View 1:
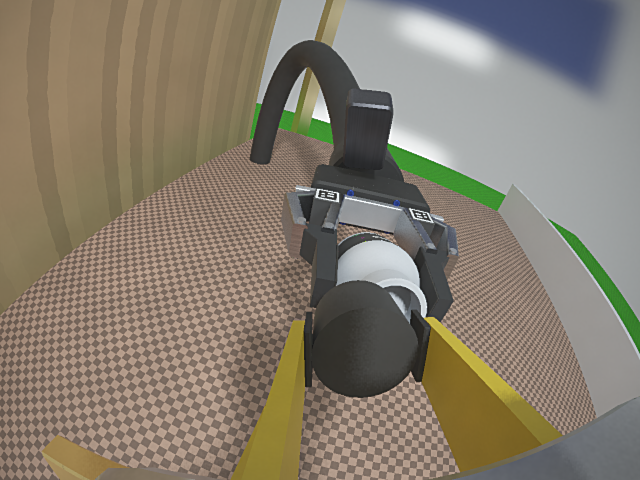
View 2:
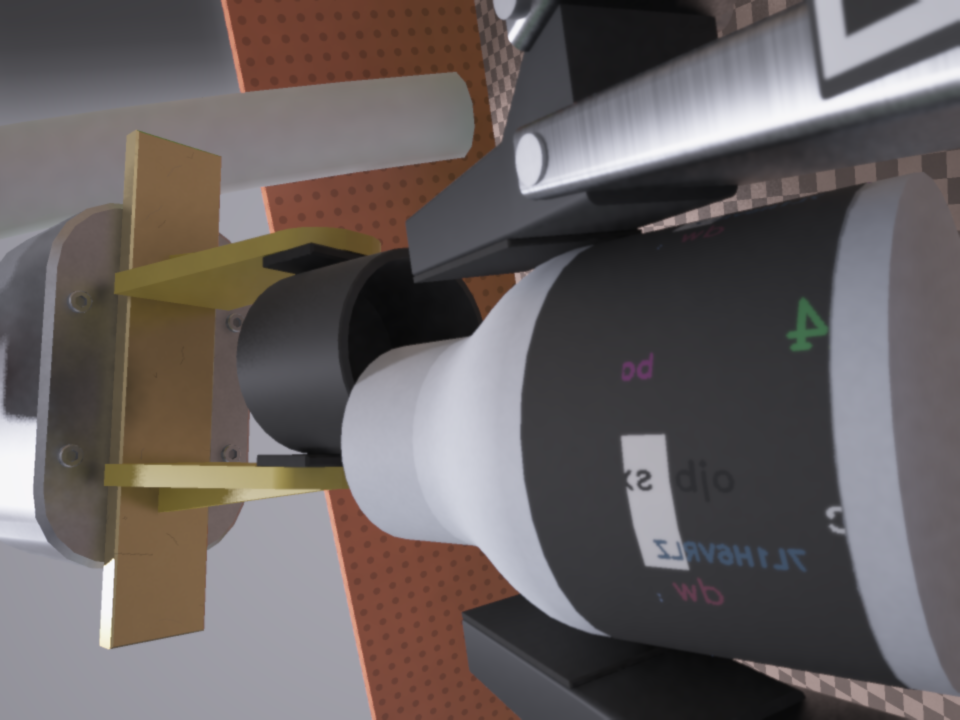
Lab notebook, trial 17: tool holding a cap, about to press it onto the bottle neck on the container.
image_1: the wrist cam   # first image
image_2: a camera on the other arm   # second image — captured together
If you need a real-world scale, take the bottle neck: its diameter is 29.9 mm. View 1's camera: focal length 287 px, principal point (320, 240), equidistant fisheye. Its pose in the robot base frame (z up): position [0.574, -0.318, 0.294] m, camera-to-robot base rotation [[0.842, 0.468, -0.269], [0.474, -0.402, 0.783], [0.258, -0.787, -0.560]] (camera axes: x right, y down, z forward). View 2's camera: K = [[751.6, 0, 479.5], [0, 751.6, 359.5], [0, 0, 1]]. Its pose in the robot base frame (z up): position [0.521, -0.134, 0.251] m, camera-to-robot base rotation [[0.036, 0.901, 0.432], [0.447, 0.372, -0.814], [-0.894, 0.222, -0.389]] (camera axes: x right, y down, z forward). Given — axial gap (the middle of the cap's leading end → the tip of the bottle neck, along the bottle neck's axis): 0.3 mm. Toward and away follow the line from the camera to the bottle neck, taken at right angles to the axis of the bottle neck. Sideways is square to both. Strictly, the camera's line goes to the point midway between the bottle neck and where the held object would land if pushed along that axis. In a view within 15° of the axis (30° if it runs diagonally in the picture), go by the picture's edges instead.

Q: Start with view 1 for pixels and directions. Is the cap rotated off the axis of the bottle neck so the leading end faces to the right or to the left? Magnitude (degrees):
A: right, 1 degree
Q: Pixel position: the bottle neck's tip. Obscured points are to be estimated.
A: (392, 314)
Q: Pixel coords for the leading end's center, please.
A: (356, 320)
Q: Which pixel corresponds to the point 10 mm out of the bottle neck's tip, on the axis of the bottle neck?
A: (398, 324)
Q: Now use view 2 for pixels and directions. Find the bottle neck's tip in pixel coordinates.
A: (414, 441)
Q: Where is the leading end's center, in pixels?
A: (422, 350)
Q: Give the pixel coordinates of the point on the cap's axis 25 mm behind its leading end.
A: (326, 362)
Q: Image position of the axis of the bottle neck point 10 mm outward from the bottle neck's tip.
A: (373, 442)
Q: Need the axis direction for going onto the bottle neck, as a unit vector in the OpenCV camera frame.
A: [0.75, -0.09, -0.66]
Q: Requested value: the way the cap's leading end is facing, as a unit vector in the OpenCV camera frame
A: [0.75, -0.08, -0.66]
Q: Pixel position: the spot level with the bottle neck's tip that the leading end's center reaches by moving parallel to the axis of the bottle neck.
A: (423, 350)
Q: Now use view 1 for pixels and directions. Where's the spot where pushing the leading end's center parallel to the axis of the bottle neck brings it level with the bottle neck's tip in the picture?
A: (356, 319)
